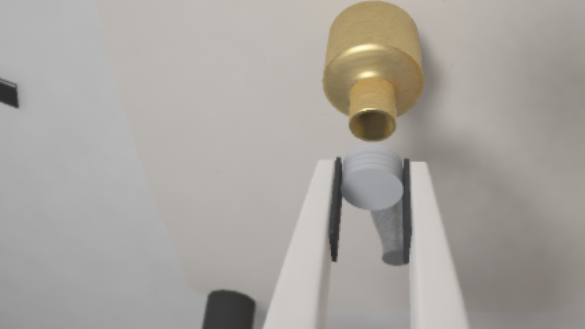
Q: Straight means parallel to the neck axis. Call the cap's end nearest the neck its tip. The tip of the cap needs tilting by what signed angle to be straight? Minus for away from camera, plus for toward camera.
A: +4°
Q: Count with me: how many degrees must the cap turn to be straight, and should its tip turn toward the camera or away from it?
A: 4 degrees, toward the camera.
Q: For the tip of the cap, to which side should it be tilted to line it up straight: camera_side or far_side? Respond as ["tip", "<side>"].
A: ["tip", "camera_side"]
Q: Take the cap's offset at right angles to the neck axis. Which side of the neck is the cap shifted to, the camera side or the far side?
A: The far side, 7.0 mm.
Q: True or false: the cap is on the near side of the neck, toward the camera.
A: False
